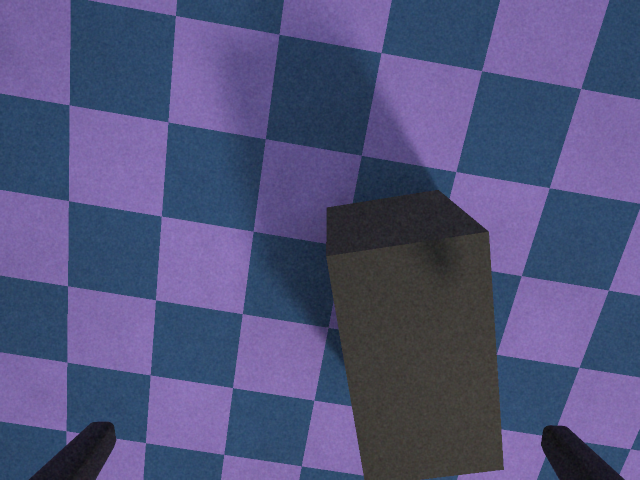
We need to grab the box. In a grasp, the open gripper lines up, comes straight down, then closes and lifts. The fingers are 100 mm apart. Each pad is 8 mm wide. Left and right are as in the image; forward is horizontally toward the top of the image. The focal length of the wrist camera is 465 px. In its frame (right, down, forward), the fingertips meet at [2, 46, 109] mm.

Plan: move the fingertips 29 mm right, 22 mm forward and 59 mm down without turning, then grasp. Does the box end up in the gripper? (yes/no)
yes

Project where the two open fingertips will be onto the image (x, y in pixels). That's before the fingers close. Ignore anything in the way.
[265, 260] and [559, 261]
